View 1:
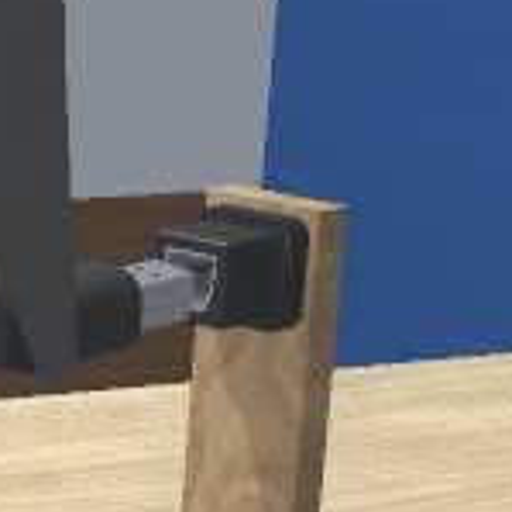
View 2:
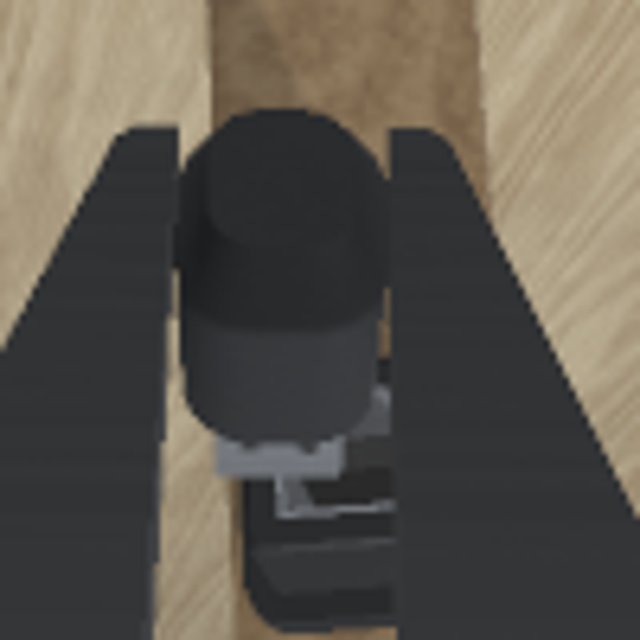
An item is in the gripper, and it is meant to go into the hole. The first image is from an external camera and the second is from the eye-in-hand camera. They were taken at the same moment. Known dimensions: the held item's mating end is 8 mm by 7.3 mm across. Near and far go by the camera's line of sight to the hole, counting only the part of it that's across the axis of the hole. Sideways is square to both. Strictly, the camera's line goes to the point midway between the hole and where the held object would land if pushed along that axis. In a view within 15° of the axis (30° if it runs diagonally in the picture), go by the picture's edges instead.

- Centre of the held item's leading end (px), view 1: (174, 290)
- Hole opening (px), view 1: (188, 279)
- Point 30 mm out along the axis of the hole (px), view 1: (62, 304)
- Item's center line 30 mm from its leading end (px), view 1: (22, 328)
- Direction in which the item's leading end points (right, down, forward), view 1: [0.77, -0.22, 0.60]
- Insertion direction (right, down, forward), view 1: [0.67, -0.17, 0.73]
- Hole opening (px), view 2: (342, 451)
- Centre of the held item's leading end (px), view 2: (278, 424)
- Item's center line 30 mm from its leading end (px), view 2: (281, 231)
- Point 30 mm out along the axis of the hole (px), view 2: (283, 318)
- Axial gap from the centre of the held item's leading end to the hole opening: 7.9 mm
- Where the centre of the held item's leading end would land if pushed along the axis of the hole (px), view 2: (294, 455)
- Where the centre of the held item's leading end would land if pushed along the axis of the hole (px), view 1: (206, 283)
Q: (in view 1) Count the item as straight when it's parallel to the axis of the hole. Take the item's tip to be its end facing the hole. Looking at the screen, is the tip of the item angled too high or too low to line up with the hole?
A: Too high
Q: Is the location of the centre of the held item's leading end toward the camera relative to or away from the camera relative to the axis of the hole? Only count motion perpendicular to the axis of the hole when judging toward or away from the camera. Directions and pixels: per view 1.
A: Toward
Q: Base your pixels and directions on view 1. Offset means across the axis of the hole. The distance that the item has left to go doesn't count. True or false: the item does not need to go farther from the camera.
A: False
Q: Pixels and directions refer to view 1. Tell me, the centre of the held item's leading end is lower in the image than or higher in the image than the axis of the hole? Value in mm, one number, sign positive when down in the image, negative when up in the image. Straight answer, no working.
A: 1.1
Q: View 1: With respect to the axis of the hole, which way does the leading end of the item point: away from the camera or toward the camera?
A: Toward
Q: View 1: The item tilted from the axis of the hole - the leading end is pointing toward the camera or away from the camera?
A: Toward
